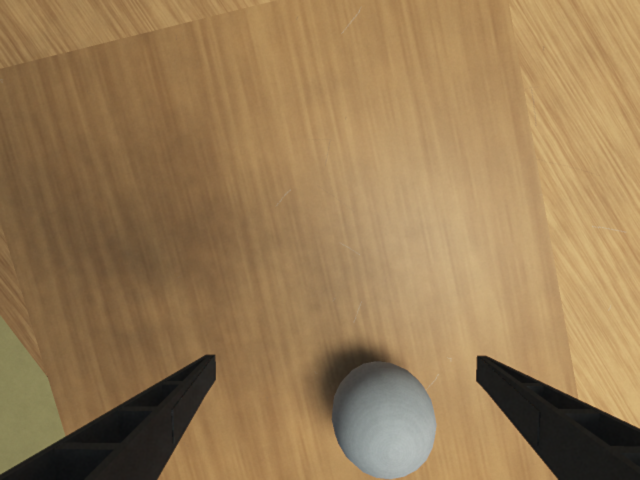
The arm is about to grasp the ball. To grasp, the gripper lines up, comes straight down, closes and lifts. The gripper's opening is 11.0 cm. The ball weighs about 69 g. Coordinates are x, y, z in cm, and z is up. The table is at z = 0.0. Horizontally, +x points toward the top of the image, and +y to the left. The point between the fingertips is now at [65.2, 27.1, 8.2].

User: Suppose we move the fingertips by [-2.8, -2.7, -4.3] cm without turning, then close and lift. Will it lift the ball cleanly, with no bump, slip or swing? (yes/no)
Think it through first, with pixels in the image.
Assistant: Open fingertips: [289, 378] and [484, 379]
Their height above the table: 3.9 cm
Way in: clear.
The fingers overlap it by 1.1 cm from their tips.
They meet a corner or a slope.
That's too steep for friction to hold.
Answer: no
